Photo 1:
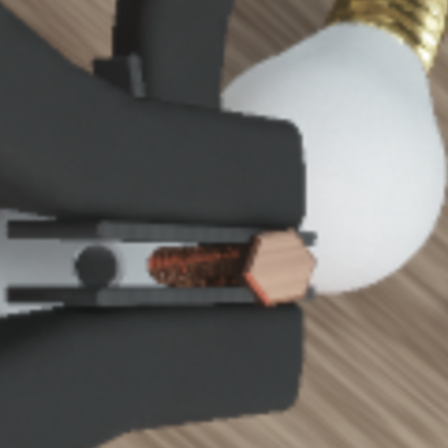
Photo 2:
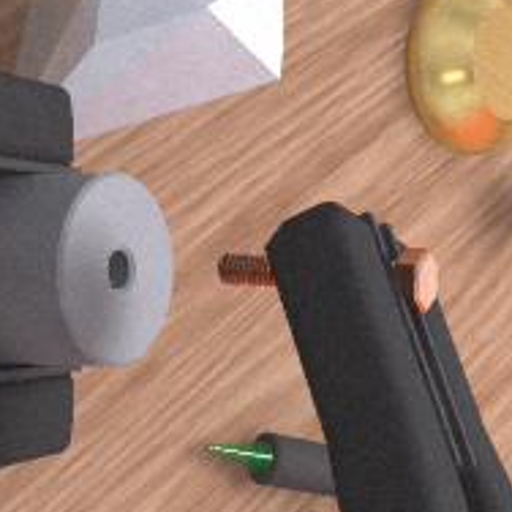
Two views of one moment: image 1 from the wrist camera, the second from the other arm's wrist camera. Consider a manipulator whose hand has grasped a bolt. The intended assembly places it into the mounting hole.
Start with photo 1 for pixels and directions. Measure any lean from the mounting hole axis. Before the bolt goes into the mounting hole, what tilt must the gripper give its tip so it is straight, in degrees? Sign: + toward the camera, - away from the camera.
+4°
